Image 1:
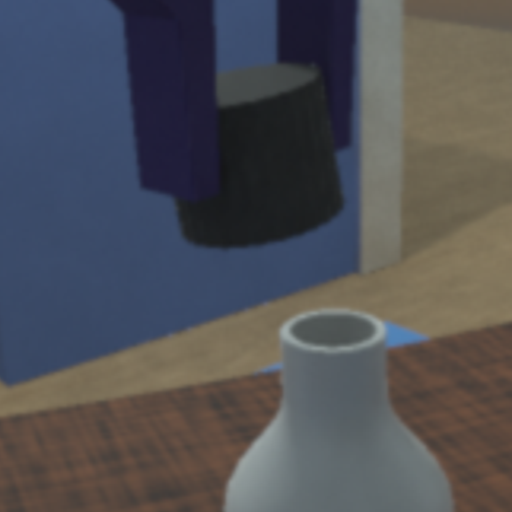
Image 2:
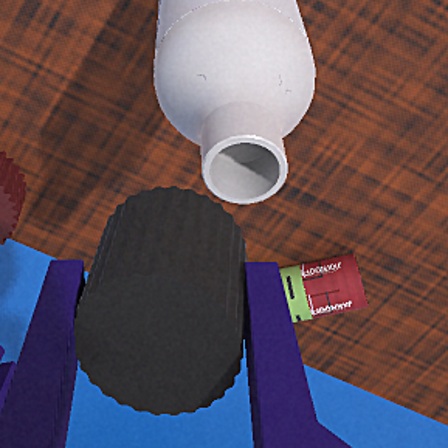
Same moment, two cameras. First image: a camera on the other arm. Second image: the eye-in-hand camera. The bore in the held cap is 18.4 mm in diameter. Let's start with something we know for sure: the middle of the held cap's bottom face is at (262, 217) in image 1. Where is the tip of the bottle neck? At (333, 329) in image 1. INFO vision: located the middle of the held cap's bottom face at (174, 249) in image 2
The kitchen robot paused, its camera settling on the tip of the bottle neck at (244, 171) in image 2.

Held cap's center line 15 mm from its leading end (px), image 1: (242, 117)
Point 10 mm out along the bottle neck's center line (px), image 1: (332, 270)
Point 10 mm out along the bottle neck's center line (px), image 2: (248, 208)
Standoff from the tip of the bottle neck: 22 mm
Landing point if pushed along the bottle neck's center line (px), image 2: (175, 161)
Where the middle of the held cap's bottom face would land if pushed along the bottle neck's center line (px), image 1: (268, 355)
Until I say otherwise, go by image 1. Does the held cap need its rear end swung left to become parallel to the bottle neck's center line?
No
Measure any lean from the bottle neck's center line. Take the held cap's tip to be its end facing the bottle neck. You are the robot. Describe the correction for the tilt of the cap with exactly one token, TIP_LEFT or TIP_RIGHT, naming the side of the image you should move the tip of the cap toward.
TIP_LEFT
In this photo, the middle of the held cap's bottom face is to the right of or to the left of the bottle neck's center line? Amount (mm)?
Left, 10 mm
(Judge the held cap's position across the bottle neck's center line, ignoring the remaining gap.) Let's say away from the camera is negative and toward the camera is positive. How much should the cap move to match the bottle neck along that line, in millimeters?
-9 mm
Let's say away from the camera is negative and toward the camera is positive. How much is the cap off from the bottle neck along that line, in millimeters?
+9 mm
